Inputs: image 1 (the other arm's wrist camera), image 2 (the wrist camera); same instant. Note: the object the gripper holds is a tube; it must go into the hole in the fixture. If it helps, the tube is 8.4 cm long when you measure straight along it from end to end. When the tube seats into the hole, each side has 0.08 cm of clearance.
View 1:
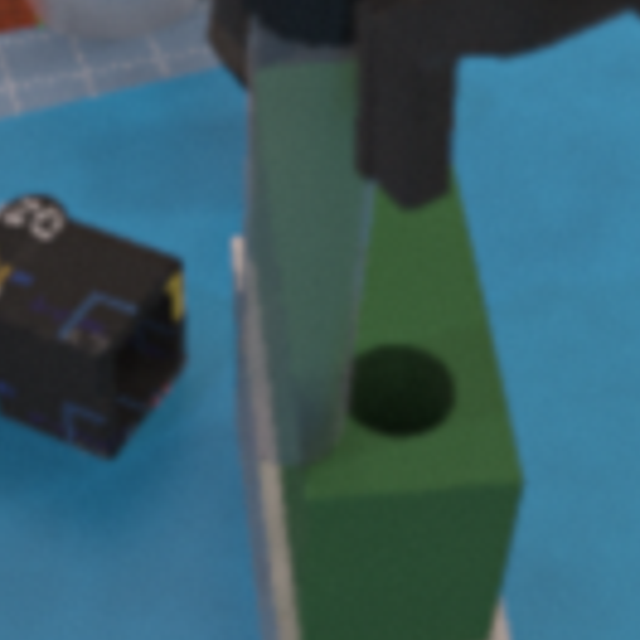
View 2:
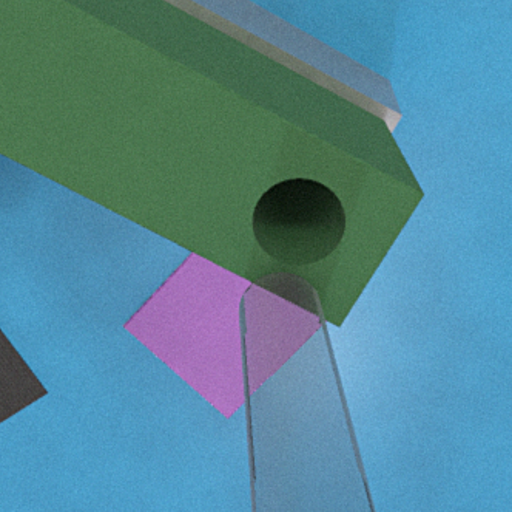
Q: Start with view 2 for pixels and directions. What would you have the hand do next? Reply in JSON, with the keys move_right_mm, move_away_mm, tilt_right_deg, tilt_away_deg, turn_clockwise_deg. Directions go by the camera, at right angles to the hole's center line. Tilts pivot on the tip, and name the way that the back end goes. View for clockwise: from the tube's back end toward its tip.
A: {"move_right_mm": 4.3, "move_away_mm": -14.4, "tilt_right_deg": -4, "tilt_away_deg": 0, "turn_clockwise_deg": 0}
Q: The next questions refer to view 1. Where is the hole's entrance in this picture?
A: (398, 390)
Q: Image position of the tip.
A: (289, 424)
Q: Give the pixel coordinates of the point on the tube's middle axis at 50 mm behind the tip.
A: (311, 157)
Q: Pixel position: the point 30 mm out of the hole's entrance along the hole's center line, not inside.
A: (413, 230)
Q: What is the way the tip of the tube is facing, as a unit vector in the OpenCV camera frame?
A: [0.00, 0.56, 0.83]
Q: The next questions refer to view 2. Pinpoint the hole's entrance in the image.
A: (298, 222)
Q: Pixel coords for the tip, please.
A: (279, 307)
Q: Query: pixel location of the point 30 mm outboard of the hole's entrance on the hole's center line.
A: (311, 325)
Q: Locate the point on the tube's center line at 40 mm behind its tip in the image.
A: (310, 495)
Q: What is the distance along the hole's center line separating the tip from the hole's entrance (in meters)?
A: 0.0005 m
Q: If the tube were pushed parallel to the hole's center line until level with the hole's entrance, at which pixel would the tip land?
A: (279, 305)
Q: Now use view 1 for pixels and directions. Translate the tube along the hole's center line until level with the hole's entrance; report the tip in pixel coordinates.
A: (289, 427)
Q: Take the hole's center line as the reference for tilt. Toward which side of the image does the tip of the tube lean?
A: Left
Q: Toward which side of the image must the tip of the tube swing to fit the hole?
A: Right
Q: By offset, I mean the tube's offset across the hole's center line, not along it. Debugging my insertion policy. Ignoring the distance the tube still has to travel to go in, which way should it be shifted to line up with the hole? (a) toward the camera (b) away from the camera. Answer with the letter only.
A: b
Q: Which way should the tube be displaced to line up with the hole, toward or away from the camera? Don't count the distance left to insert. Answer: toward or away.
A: away
